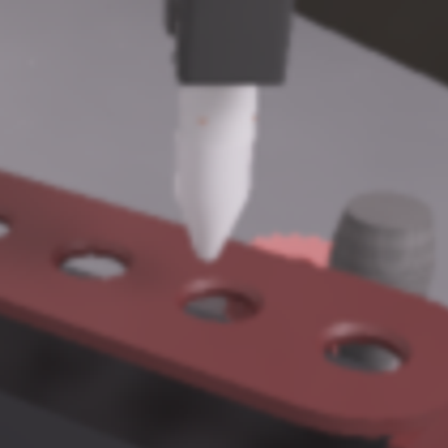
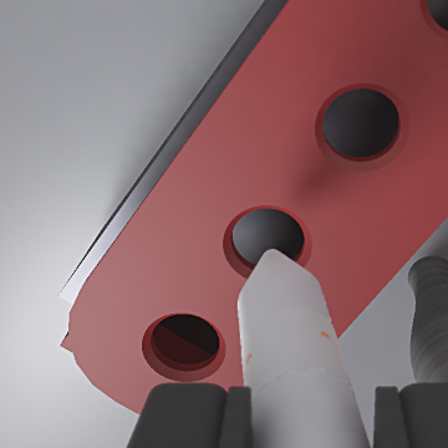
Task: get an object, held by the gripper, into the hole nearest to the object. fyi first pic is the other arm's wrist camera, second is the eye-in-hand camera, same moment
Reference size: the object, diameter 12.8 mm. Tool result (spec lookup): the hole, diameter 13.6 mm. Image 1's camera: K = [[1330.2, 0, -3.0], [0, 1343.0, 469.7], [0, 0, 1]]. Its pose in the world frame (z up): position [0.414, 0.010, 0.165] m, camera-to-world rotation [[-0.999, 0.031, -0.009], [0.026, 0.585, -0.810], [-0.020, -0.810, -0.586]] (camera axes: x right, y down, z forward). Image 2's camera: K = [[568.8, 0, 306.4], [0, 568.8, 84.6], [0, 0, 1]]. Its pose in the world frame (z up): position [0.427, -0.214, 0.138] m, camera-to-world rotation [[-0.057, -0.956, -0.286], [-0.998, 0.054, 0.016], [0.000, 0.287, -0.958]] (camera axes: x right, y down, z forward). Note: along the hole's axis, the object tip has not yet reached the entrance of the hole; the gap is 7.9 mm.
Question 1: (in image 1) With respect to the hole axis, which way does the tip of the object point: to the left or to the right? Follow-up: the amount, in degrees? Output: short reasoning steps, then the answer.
Tip at (207, 257)
20 mm back along its center line: (214, 144)
If it were straight, that would be at (215, 150)
The difference has a component of 1.4 px to the left
At about 5.87 px/mm, that's 1.4 / 5.87 = 0.2 mm
Its tail end leans asin(0.2 / 20) = 1° that way, so its tip points to the right
Final answer: right, 1°

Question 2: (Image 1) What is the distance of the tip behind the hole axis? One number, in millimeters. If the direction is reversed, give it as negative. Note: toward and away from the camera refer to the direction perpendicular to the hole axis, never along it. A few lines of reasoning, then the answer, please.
Image 1: tip at (207, 257), hole at (219, 299)
Image 2: tip at (271, 257), hole at (267, 245)
Let g be the gap along the axis, d the offset away from image 1's camera, and s the offset to the right in image 1
s ≈ -2.9 mm
In image 1 it looks 7.4 mm out along the axis: 0.88 g + 0.48 d = 7.4
In image 2 it looks 1.0 mm across the axis (right is positive): 1.0 d - 0.02 s = 1.0
Solving: g = 7.9 mm, d = 0.9 mm
Final answer: +0.9

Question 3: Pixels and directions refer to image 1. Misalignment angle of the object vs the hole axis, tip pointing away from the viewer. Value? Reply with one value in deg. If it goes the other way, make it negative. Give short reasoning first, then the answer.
If it were straight, the object would be seen about 63° from end-on
It's seen about 73° from end-on
Its tail end leans 73 - 63 = 10° away from the viewer, so its tip points toward the viewer
Final answer: -10
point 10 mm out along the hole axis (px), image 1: (224, 249)
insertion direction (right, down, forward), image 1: [0.02, 0.81, 0.59]
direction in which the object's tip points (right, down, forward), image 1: [0.00, 0.90, 0.44]
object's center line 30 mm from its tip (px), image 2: (300, 404)
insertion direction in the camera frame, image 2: [0.00, -0.29, 0.96]
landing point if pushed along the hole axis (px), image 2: (274, 232)
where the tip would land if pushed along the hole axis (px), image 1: (203, 296)
